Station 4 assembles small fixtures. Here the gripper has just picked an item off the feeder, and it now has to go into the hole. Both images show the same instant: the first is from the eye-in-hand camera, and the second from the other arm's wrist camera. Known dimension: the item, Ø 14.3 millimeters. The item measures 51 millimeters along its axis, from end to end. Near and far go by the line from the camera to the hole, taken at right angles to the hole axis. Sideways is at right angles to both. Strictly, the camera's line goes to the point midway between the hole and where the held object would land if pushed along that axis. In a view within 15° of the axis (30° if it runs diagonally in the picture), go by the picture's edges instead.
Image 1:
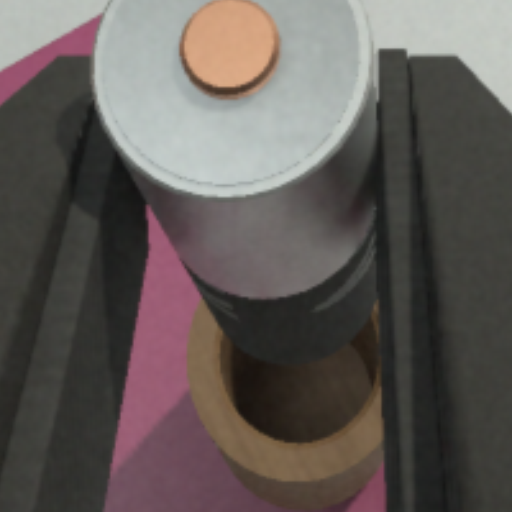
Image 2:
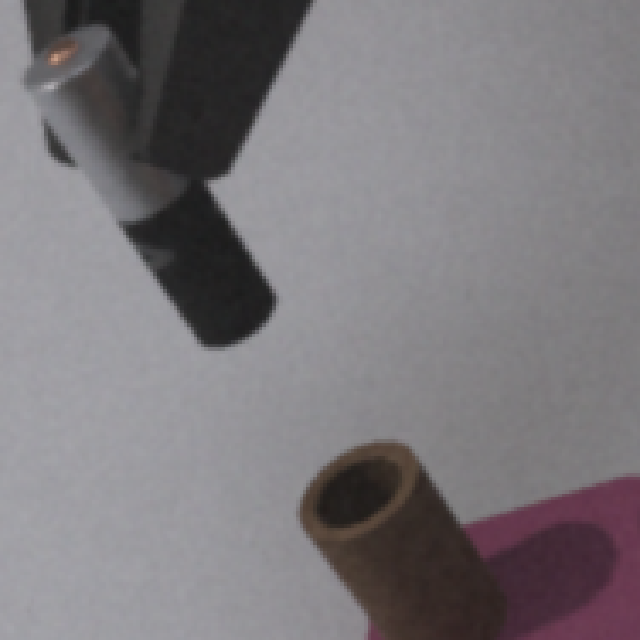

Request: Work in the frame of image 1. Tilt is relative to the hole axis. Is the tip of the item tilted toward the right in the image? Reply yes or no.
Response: yes

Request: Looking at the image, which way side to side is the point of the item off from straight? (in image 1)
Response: Right
